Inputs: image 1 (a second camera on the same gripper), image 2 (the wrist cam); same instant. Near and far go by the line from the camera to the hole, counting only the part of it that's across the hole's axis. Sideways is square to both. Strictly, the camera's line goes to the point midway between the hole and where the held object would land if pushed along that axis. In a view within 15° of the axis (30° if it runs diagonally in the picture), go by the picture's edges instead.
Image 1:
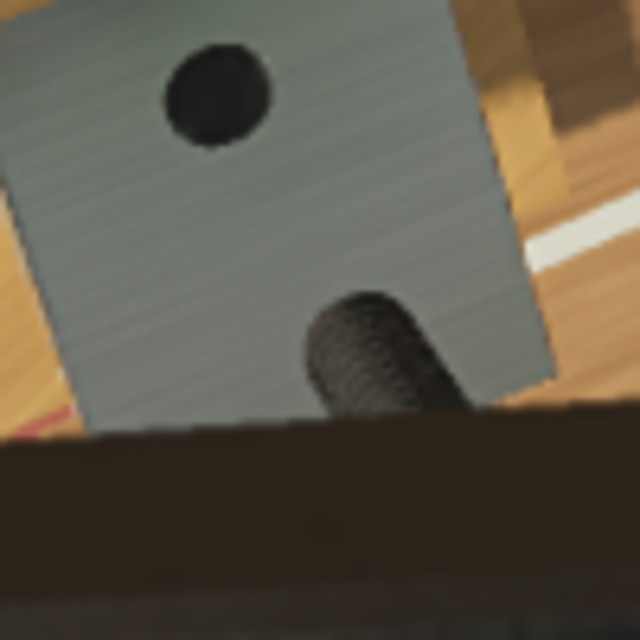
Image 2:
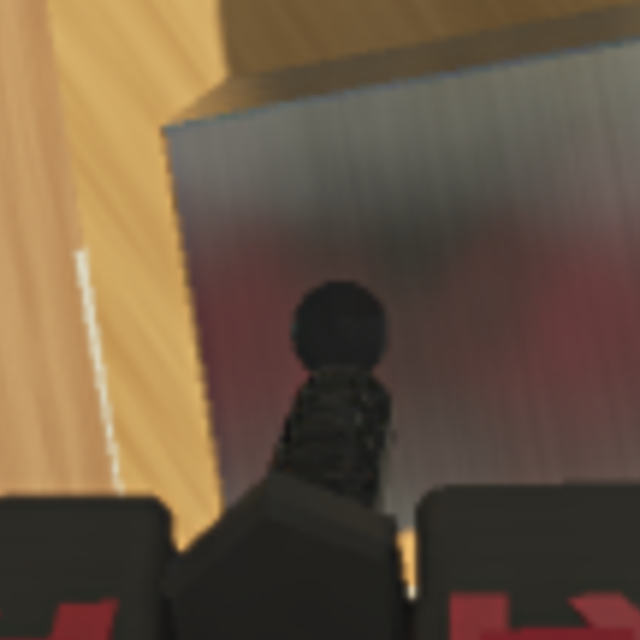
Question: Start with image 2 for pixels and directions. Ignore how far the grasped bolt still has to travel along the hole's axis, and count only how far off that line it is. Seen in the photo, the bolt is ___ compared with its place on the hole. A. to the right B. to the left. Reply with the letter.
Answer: A
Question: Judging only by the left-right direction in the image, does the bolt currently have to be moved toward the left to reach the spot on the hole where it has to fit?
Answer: Yes
